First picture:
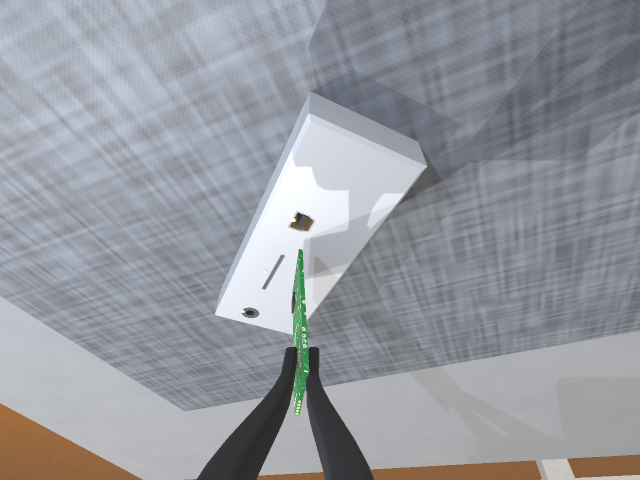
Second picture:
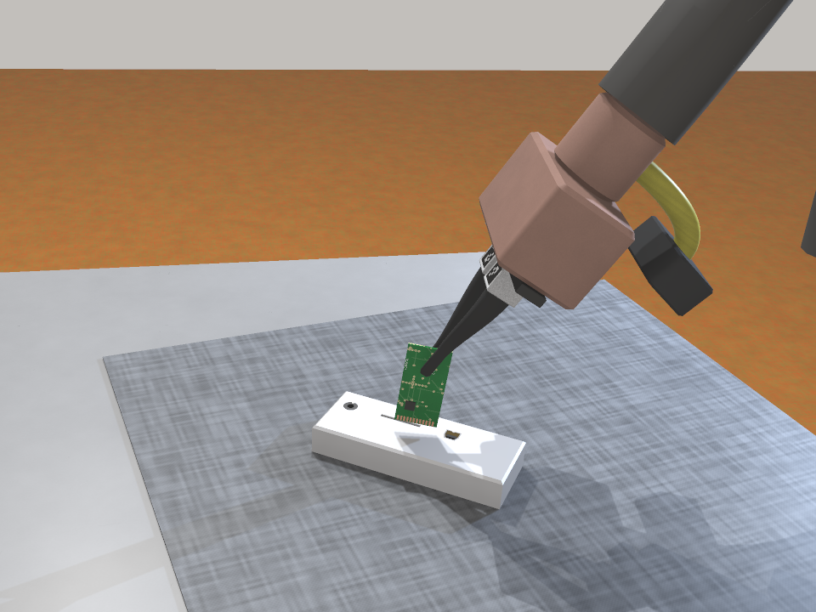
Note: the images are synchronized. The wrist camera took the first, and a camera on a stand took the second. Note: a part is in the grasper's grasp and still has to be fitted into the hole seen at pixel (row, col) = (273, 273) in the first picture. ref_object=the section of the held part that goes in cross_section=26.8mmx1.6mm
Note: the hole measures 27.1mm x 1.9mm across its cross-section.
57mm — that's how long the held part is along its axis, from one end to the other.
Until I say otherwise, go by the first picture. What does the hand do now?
Tilt the part's rear end 4 degrees left and 6 degrees farther from the camera, pivoting on its tip. Twist it 16 degrees clockwise, as seen from its rear end. Move the part 11 mm left and 10 mm farther from the camera. Then push it straight in.
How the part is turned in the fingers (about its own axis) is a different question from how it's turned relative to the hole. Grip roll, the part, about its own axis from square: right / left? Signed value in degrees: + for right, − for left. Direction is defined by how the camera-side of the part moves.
9
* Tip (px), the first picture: (297, 272)
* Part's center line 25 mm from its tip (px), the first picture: (298, 316)
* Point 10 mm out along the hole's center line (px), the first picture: (270, 290)
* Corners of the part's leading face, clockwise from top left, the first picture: (298, 248), (302, 249), (295, 293), (292, 293)
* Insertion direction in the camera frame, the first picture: [0.00, -0.69, 0.73]
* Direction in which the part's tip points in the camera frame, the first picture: [-0.08, -0.62, 0.78]
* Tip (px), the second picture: (415, 422)
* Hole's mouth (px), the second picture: (400, 420)
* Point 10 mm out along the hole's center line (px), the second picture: (401, 407)
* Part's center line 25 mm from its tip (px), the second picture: (421, 390)
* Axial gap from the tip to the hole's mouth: 7 mm
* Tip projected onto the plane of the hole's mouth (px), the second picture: (414, 431)
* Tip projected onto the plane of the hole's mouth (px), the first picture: (297, 260)
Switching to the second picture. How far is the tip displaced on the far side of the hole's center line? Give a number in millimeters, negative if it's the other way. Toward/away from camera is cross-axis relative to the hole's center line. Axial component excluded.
-11
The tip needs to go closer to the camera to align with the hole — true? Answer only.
No
